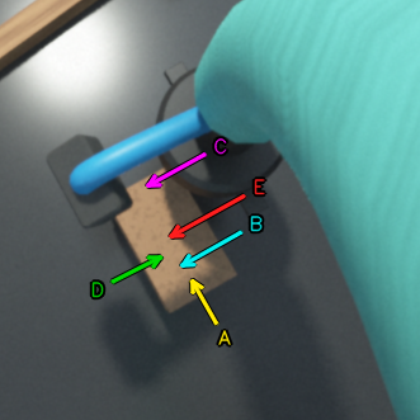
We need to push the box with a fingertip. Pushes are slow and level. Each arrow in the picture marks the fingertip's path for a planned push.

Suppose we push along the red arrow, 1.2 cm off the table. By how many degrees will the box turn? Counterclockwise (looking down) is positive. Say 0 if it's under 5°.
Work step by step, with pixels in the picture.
The push goes from (243, 196) to (171, 236).
In the picture, it goes mostly left.
The center of mass is at (169, 238).
The push's line passes through the center of mass.
Pushing left, through the center of mass, slides it with almost no turn.
Answer: 0
